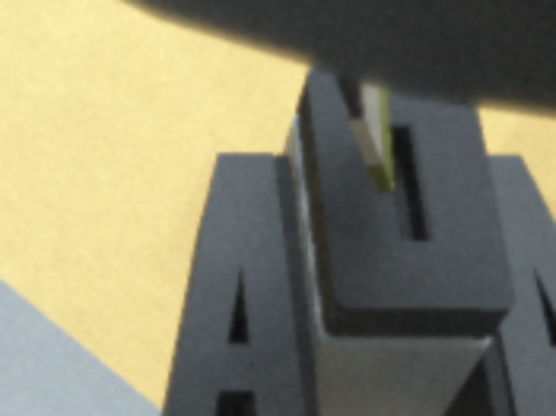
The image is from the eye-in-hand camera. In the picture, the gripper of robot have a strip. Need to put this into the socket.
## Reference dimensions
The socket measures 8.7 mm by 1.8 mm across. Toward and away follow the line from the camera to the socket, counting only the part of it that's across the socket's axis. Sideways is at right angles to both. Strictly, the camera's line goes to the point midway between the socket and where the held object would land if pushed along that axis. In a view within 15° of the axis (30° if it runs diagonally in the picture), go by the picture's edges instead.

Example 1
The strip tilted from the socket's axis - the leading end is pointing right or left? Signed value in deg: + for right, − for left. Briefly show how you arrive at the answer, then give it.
Leading end at [382, 139]
10 mm back along its center line: [354, 64]
If it were straight, that would be at [414, 61]
The difference has a component of 54.3 px left
At about 16.54 px/mm, that's 54.3 / 16.54 = 3.3 mm
Its back end leans asin(3.3 / 10) = 19° that way, so its leading end points right
Final answer: 19

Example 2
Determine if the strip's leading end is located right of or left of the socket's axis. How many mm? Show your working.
Leading end at [382, 139], socket at [406, 180]
Gap along the axis ≈ 3.7 mm
Pushed straight in, it lands at [372, 165]
Its miss has a component of 37.6 px left
Scale that way ≈ 15.15 px/mm
Offset = 37.6 / 15.15 = 2.5 mm
Final answer: 2.5 mm left

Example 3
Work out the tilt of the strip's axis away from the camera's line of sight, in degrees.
30

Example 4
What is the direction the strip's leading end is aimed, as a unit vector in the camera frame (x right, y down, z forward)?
[0.38, 0.56, 0.74]

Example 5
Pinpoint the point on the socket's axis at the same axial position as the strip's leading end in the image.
[418, 154]
